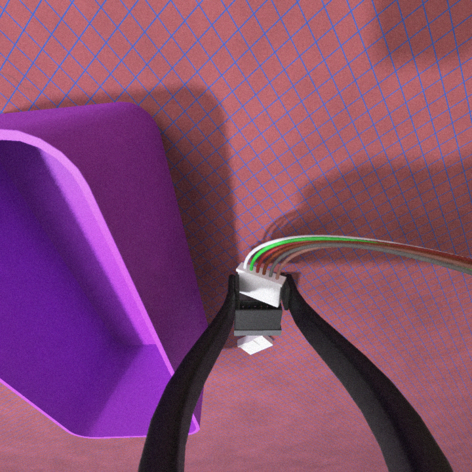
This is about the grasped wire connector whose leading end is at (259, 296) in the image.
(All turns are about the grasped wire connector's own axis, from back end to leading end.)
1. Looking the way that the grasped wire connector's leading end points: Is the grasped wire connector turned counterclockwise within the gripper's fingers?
no
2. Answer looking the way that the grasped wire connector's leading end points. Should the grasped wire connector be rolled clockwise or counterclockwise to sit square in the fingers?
counterclockwise
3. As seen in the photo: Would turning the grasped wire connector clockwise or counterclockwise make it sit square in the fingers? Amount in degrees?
counterclockwise, 28°
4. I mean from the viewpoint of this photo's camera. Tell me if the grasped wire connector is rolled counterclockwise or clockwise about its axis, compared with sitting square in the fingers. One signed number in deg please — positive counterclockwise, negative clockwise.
-28
